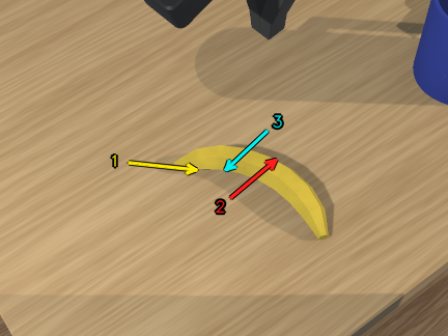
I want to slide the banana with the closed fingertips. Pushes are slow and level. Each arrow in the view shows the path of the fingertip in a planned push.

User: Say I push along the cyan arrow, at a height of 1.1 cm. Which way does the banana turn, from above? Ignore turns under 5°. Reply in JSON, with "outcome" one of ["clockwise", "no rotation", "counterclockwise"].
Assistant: {"outcome": "counterclockwise"}
